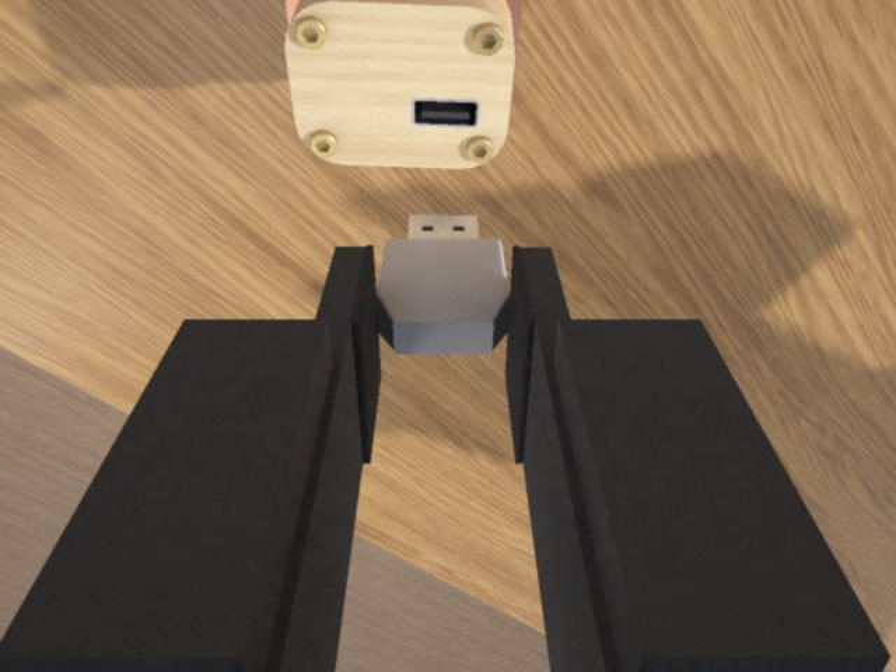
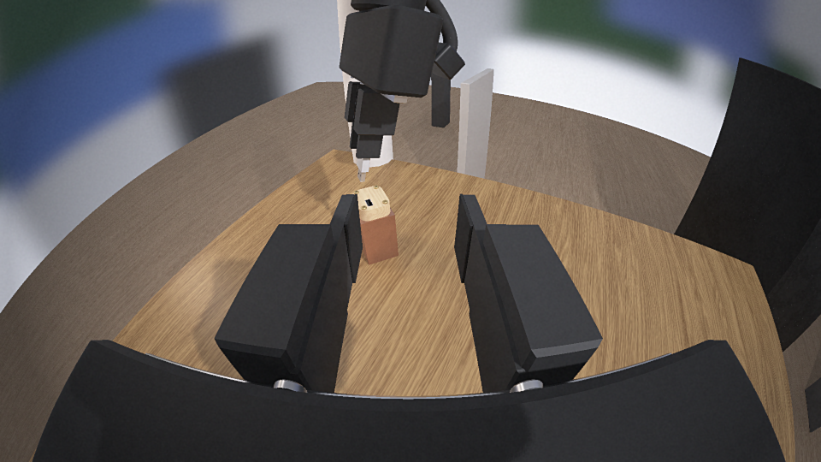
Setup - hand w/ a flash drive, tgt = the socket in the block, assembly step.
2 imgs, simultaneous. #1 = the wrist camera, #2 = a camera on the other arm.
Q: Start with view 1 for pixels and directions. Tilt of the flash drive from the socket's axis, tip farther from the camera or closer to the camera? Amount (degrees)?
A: 14° farther
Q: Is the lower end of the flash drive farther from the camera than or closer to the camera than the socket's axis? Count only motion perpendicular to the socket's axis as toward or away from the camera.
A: farther
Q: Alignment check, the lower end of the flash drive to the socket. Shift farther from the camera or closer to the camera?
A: closer
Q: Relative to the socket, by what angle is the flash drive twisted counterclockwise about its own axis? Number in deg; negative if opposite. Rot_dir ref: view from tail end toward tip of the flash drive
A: +2
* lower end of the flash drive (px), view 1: (443, 226)
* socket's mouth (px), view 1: (445, 113)
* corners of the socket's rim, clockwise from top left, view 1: (414, 100), (477, 102), (475, 125), (414, 123)
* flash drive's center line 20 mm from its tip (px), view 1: (443, 281)
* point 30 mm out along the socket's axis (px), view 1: (442, 203)
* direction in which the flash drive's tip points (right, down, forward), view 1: [-0.01, -0.56, 0.83]
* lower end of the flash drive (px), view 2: (361, 179)
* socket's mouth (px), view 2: (369, 202)
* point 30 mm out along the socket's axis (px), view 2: (365, 178)
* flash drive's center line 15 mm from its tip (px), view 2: (362, 165)
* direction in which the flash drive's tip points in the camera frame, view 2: [-0.19, 0.80, 0.58]
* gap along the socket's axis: 30.5 mm
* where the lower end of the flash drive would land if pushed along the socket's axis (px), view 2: (364, 203)
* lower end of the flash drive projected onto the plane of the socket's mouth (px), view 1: (445, 133)
